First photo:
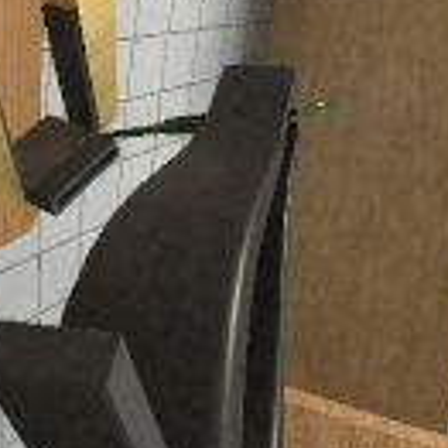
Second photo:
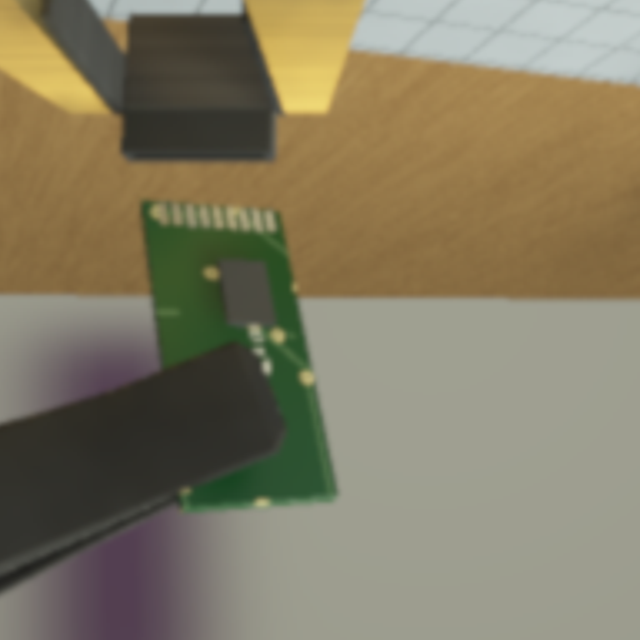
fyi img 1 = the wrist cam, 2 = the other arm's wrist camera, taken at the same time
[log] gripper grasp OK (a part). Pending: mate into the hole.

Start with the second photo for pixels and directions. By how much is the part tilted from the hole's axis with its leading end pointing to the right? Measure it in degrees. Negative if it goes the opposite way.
-9
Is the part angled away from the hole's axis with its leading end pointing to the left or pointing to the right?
Left
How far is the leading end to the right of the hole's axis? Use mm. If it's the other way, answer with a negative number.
+2
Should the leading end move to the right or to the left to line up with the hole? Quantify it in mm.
2 mm left
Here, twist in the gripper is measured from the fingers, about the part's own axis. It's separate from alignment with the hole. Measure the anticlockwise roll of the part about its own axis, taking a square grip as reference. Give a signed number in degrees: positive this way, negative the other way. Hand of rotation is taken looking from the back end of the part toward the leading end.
-31
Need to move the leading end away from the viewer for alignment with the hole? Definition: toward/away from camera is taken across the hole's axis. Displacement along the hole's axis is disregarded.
Yes
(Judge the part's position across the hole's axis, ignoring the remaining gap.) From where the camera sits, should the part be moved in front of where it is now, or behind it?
behind
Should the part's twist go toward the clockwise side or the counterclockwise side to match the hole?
counterclockwise
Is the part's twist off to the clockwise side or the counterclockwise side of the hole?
clockwise
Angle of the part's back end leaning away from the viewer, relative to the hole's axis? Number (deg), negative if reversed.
-19
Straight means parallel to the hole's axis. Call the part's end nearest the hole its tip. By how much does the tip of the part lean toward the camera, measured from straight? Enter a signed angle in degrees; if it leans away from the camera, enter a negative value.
-19°
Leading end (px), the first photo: [130, 131]
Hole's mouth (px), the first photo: [87, 177]
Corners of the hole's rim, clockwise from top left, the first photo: [55, 201], [114, 146], [116, 154], [58, 209]
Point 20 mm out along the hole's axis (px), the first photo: [154, 205]
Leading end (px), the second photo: [211, 207]
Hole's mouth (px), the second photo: [198, 157]
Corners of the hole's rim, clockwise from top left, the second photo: [130, 154], [264, 154], [266, 159], [133, 159]
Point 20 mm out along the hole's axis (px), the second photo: [194, 279]
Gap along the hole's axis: 12 mm
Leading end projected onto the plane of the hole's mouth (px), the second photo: [214, 127]
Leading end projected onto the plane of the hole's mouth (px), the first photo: [88, 116]
